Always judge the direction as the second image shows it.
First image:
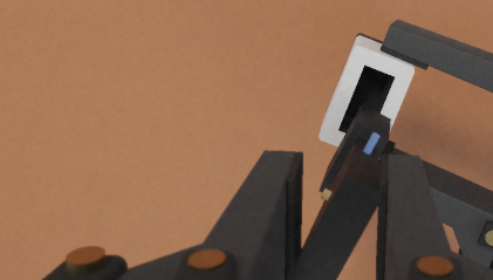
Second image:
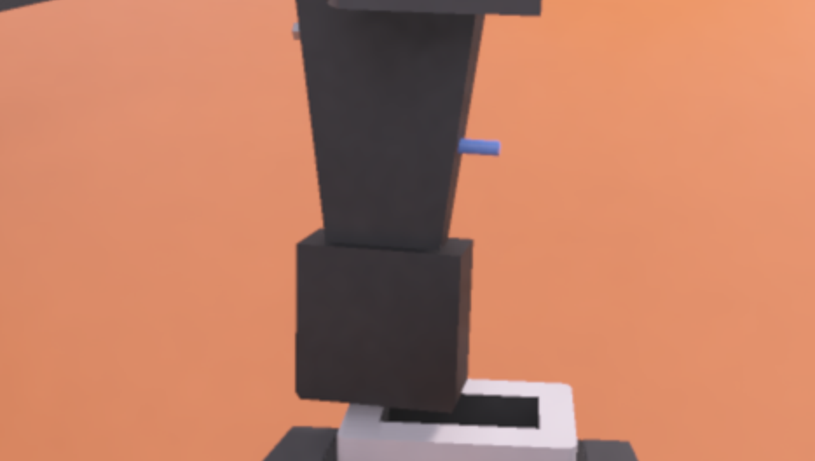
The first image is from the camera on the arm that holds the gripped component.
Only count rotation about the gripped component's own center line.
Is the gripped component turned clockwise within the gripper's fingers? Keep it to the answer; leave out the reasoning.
yes

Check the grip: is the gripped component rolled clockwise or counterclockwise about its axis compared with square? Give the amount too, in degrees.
clockwise, 26°

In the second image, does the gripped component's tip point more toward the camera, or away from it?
away
